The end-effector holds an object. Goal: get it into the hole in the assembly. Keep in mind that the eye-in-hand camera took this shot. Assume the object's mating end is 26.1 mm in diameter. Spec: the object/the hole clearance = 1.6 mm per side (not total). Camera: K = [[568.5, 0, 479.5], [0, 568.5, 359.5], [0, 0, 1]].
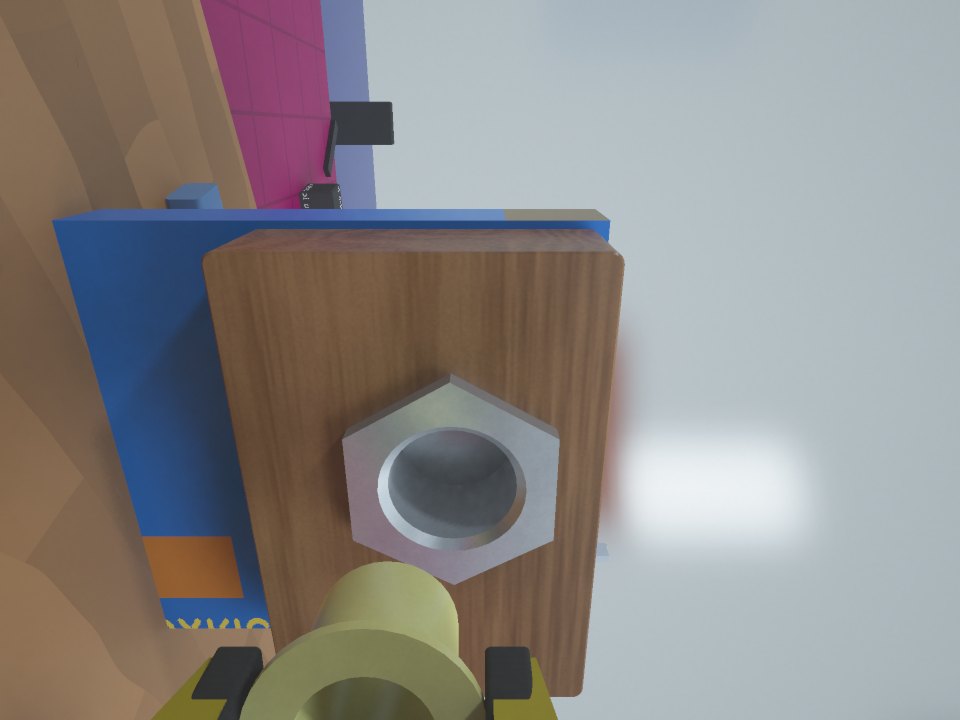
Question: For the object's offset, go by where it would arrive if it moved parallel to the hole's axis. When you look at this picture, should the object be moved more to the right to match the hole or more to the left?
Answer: right

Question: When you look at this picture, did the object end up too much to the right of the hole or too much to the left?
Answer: left

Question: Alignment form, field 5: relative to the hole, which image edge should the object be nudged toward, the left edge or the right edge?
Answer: Right edge

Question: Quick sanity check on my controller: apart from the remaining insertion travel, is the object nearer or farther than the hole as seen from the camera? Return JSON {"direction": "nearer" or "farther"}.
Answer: {"direction": "farther"}

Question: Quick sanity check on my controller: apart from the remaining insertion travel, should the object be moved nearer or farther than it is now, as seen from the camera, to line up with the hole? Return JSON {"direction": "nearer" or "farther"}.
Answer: {"direction": "nearer"}

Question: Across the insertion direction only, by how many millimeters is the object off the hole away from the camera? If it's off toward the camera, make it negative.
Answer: +11.7 mm

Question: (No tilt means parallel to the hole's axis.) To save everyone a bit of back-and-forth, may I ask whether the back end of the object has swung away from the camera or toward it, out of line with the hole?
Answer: Toward

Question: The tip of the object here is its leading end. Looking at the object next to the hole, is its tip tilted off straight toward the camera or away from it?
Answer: Its tip is tilted off away from the camera.

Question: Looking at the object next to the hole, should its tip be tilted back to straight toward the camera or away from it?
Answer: Its tip should be tilted back toward the camera.
